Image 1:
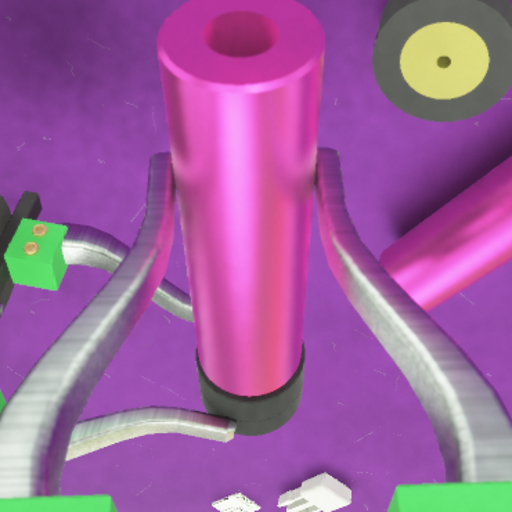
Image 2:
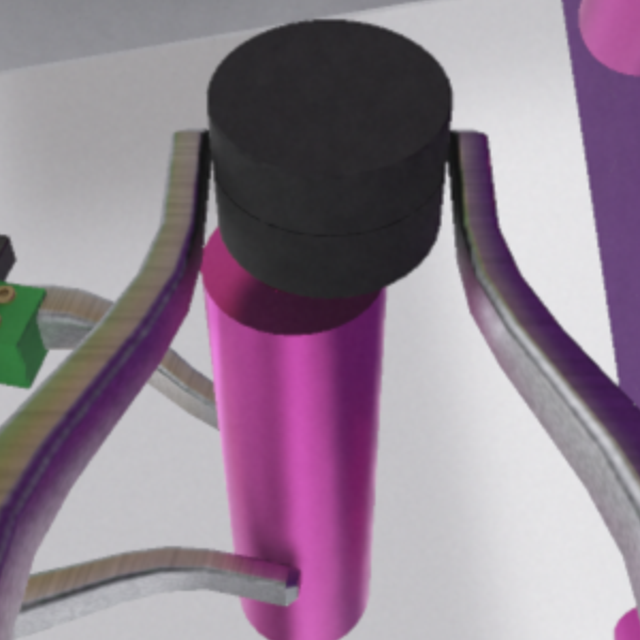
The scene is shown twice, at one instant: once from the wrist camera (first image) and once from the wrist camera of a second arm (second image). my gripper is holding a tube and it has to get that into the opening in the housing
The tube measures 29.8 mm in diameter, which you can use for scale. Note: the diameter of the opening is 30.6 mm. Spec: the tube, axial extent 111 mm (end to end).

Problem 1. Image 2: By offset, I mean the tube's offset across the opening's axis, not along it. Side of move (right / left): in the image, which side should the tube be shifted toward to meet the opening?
Right
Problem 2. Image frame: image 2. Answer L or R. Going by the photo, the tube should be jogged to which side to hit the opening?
R
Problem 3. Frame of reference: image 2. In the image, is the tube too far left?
Yes
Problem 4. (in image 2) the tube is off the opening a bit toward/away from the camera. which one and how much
away, 1 mm
